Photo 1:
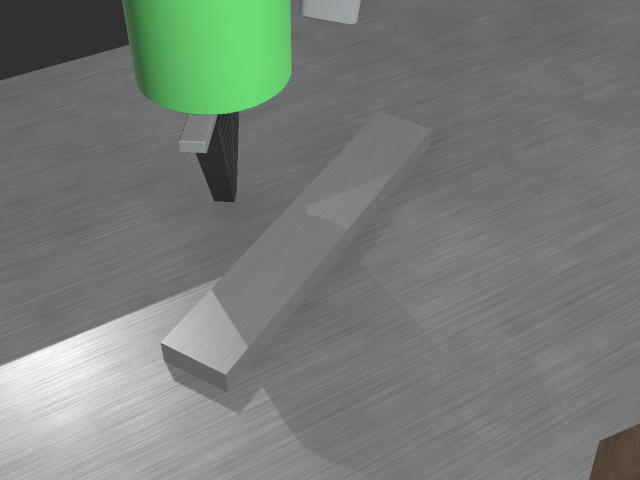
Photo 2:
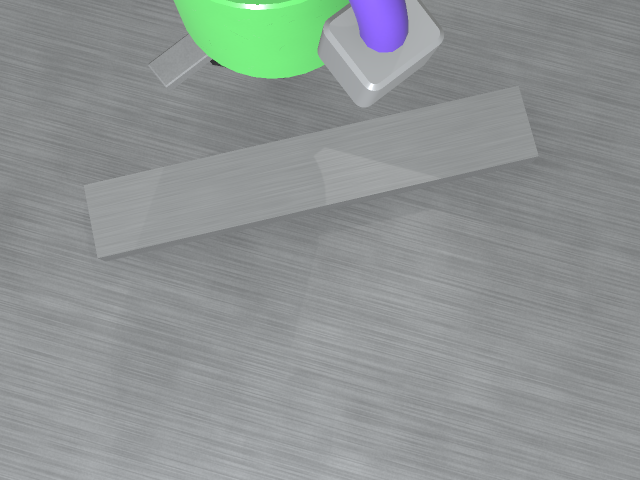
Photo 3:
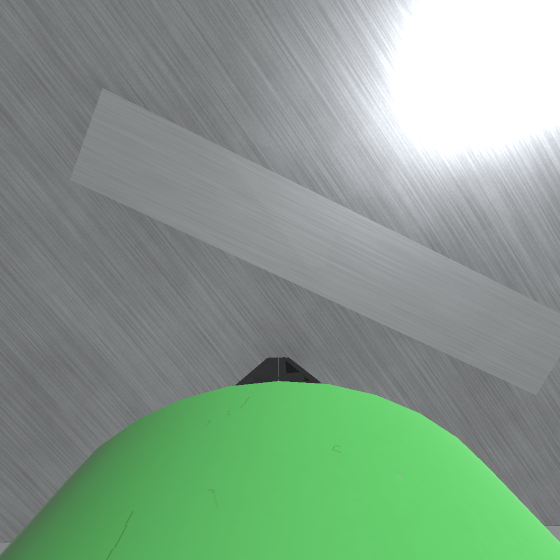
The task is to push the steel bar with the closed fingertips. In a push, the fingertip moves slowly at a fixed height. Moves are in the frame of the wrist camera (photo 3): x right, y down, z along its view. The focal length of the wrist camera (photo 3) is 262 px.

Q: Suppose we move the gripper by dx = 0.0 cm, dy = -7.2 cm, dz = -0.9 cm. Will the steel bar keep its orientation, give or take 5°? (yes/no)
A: no

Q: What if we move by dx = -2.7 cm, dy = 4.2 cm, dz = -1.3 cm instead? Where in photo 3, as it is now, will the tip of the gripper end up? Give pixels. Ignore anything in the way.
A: (205, 492)

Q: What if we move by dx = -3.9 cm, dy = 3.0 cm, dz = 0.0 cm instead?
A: (186, 439)

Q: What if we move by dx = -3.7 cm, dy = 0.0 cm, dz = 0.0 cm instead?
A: (191, 369)
